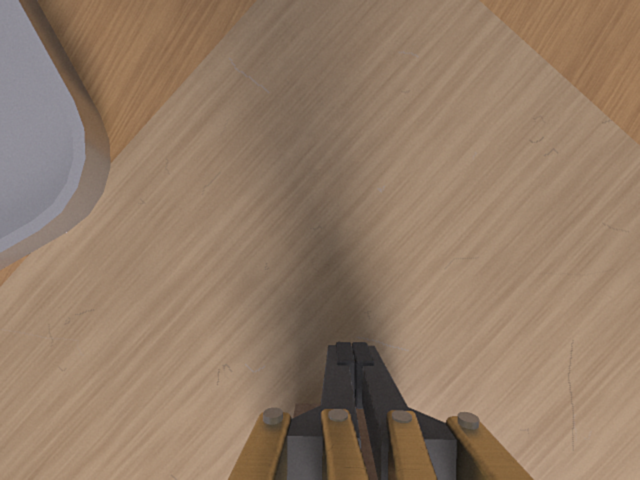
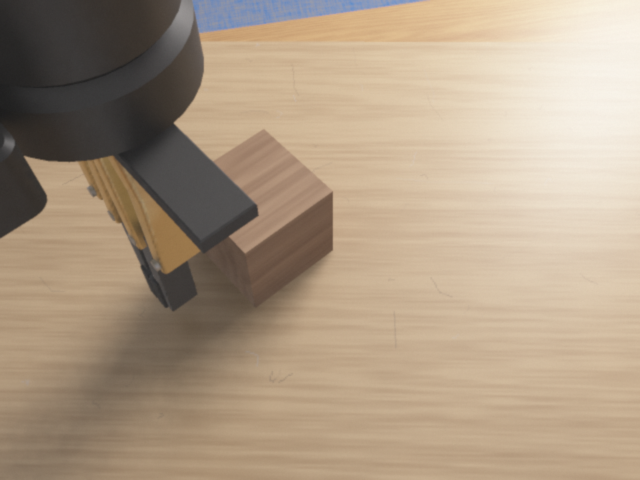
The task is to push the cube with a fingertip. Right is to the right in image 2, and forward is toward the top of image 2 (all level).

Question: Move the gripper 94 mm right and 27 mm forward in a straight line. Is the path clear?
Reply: No
